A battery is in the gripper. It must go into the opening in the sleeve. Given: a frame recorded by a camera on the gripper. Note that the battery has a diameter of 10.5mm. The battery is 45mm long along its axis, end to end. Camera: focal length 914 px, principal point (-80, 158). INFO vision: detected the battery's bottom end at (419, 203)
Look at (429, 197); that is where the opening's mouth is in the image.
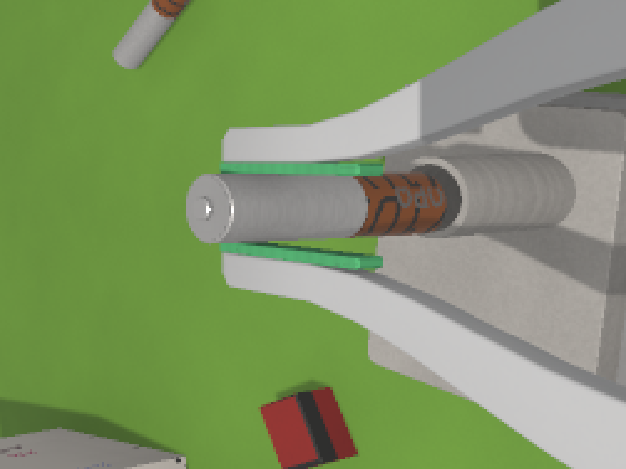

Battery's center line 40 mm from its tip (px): (228, 208)
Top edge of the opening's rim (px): (425, 164)
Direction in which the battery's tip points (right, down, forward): [0.93, 0.00, 0.38]
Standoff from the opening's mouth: 8.5 mm
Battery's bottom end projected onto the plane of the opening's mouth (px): (453, 200)
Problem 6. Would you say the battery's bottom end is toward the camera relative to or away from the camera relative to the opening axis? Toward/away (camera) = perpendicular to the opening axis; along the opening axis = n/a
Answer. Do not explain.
Toward
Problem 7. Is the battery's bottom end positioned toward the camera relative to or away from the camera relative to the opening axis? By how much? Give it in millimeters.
Toward, 4.4 mm
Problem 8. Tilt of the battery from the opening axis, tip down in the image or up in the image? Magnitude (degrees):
Down, 2°
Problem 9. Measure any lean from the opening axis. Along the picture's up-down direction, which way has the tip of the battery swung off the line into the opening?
Downward
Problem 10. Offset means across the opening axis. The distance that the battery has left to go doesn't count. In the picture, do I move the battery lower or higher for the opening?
Move it higher in the picture.
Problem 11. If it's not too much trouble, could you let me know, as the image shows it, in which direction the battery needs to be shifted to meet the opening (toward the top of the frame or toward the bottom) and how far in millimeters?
Toward the top of the frame, 0.8 mm
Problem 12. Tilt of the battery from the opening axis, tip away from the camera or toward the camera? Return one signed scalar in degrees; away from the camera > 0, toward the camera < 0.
-2
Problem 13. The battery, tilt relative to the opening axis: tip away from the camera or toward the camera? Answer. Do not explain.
Toward
